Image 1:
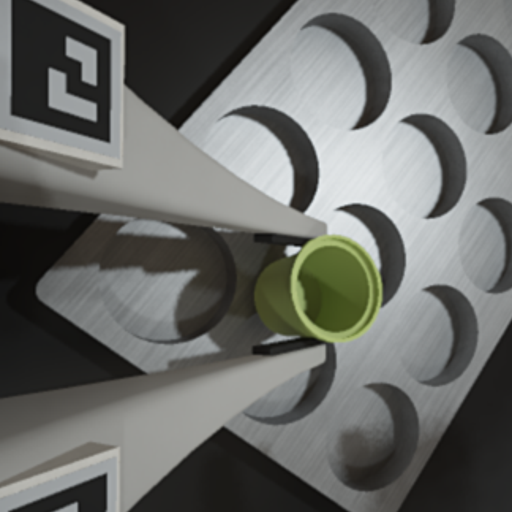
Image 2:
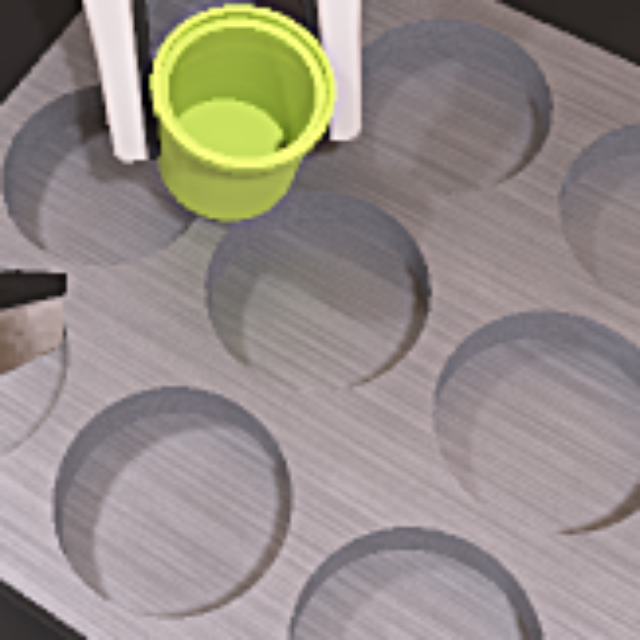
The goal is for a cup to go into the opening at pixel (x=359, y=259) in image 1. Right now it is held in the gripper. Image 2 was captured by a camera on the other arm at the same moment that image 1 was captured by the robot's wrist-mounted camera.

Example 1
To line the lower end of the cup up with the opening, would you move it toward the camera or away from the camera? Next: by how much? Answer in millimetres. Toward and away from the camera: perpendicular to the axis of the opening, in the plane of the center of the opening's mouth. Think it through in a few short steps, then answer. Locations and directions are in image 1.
Image 1: leading end at (290, 297), opening at (359, 259)
Image 2: leading end at (226, 157), opening at (317, 287)
Let g be the gap along the axis, d the offset away from image 1's camera, and s the offset downward in image 1
s ≈ 11.9 mm
In image 1 it looks -20.3 mm out along the axis: 0.49 g + 0.87 d - 0.06 s = -20.3
In image 2 it looks 20.9 mm out along the axis: 0.45 g - 0.89 d - 0.1 s = 20.9
Solving: g = 2.2 mm, d = -23.7 mm
Answer: 23.7 mm away
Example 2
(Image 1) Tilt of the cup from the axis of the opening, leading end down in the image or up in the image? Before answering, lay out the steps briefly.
Leading end at (290, 297)
20 mm back along its center line: (327, 290)
If it were straight, that would be at (319, 301)
The difference has a component of 11.0 px up in the image
At about 3.92 px/mm, that's 11.0 / 3.92 = 2.8 mm
Its back end leans asin(2.8 / 20) = 8° that way, so its leading end points down in the image
Answer: down
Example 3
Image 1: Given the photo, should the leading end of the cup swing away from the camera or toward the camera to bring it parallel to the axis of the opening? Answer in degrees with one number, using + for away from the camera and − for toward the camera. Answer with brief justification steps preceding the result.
Leading end at (290, 297)
20 mm back along its center line: (327, 290)
If it were straight, that would be at (319, 301)
The difference has a component of 8.3 px away from the camera
At about 3.54 px/mm, that's 8.3 / 3.54 = 2.3 mm
Its back end leans asin(2.3 / 20) = 7° that way, so its leading end points toward the camera
Answer: 7
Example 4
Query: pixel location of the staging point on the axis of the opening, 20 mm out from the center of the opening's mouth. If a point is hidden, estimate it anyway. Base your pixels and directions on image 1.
(394, 257)
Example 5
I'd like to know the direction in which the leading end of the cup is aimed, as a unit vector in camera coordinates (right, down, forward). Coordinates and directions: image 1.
[-0.59, 0.11, 0.80]
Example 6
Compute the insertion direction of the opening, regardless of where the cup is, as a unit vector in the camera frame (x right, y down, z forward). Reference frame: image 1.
[-0.49, -0.03, 0.87]
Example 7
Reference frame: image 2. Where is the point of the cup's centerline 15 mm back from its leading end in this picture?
(236, 115)
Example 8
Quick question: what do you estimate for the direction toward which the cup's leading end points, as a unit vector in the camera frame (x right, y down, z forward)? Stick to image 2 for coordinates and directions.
[-0.07, 0.45, 0.89]
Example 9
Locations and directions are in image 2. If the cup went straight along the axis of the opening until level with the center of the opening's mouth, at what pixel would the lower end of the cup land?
(227, 164)
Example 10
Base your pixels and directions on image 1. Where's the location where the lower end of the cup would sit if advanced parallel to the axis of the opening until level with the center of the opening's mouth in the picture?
(287, 297)
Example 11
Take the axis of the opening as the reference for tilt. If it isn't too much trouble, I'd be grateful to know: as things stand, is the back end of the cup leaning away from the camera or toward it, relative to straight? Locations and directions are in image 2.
Toward
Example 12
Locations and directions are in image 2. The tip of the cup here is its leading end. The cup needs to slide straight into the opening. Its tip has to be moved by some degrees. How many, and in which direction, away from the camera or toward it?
6 degrees, toward the camera.
